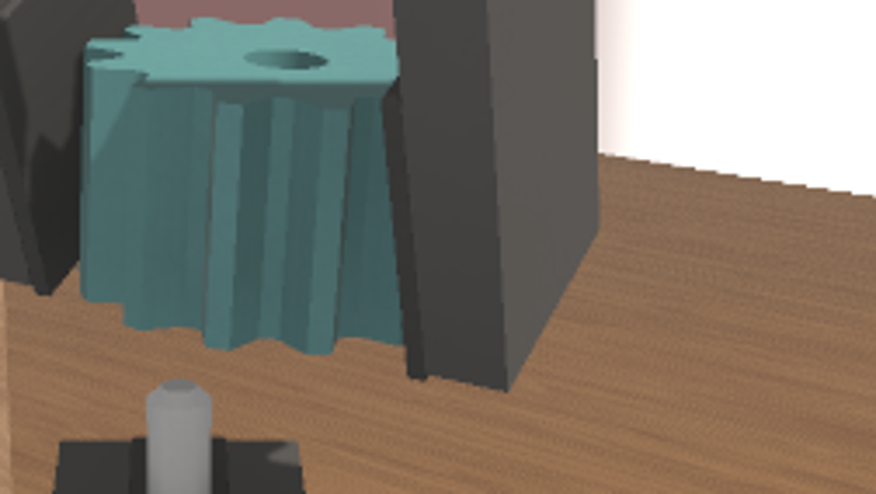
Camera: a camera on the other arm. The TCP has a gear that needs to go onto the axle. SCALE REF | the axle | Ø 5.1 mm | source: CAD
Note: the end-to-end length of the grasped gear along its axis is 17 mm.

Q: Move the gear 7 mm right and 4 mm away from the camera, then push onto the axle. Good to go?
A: Not yet. That move goes the wrong way. Swing the gear's back end 2 degrees left, pivoting on its leading end. Move the gear 7 mm left and 4 mm away from the camera. Then slide it straight on.

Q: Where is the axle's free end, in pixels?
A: (179, 385)

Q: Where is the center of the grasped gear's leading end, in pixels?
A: (271, 285)

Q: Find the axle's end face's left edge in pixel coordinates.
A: (160, 385)

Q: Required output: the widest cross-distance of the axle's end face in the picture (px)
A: 36 px

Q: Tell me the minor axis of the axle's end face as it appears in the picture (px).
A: 13 px

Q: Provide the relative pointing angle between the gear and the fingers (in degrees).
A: 23 degrees

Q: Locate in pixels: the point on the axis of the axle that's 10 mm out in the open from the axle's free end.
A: (179, 263)

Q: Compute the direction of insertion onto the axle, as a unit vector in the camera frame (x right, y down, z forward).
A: [0.00, 0.94, 0.35]

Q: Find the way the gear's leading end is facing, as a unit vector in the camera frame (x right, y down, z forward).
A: [-0.04, 0.93, 0.37]

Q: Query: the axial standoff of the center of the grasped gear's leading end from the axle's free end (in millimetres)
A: 9 mm

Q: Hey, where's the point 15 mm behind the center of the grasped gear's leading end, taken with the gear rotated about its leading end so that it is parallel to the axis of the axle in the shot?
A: (275, 87)

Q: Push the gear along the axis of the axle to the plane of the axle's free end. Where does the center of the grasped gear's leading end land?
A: (269, 404)
